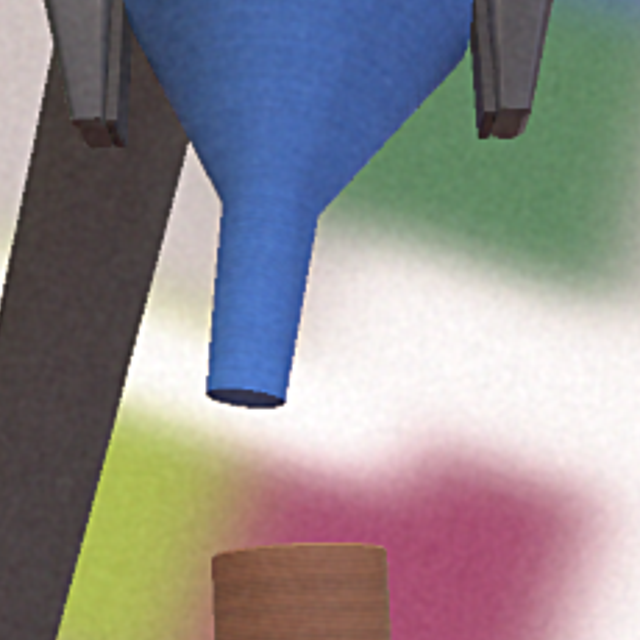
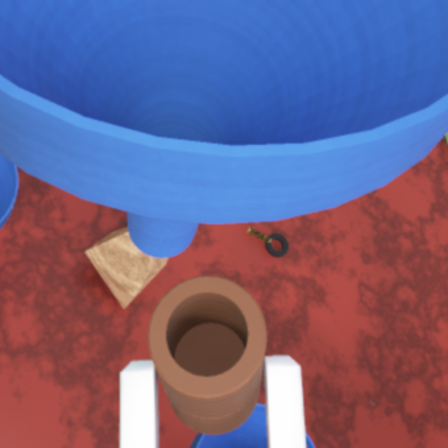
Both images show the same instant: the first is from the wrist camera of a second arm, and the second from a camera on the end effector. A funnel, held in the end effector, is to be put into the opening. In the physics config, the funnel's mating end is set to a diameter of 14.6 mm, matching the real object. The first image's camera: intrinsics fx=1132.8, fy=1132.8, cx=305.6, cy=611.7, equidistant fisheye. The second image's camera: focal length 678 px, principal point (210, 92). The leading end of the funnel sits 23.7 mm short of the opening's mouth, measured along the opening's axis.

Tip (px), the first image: (245, 398)
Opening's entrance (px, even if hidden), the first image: (299, 552)
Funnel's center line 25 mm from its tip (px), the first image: (266, 237)
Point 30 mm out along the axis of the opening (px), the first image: (289, 330)
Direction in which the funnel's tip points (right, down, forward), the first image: [-0.11, 0.99, -0.06]
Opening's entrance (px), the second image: (207, 333)
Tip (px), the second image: (161, 225)
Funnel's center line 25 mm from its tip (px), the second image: (173, 153)
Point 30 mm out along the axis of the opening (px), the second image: (200, 279)
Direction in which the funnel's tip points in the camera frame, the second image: [-0.12, 0.57, 0.81]
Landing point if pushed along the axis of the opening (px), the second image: (172, 273)
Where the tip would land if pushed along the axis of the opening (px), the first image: (251, 563)
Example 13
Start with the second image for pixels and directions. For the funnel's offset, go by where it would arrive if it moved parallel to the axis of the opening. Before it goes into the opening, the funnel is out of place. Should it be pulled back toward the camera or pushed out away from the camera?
Pulled back
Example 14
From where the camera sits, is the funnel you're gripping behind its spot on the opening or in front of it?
Behind
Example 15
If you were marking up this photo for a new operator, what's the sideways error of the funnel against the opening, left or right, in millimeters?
Left, 4.5 mm
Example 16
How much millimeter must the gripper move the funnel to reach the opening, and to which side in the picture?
4.5 mm to the right
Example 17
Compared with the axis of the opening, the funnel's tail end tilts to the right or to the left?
Right
